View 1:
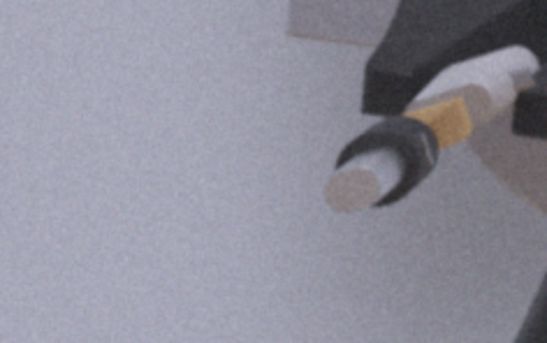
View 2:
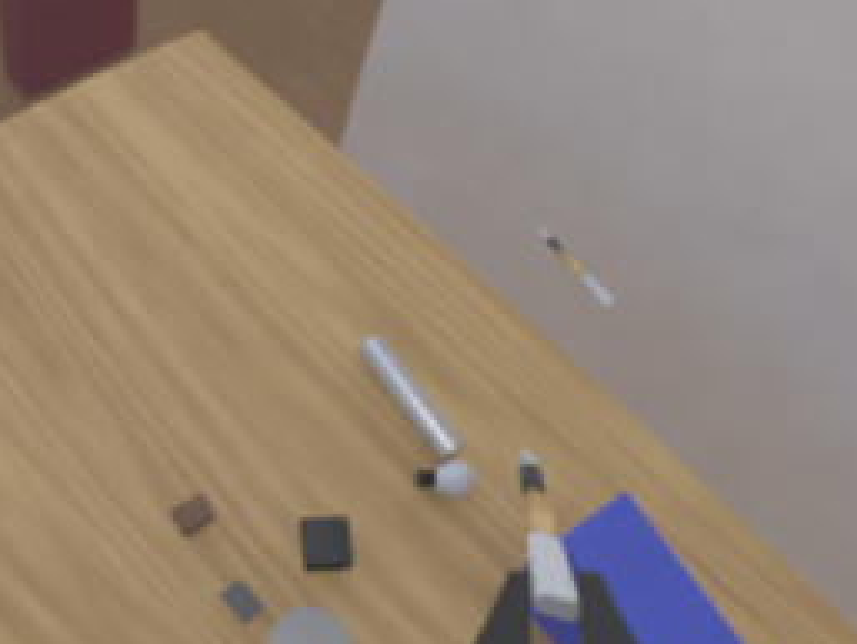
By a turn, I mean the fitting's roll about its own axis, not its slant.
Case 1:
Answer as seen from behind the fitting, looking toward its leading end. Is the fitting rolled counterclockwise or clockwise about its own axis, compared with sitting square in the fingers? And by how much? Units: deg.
24° clockwise
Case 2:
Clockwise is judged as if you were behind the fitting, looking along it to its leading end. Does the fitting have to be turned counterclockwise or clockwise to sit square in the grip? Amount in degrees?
24° counterclockwise
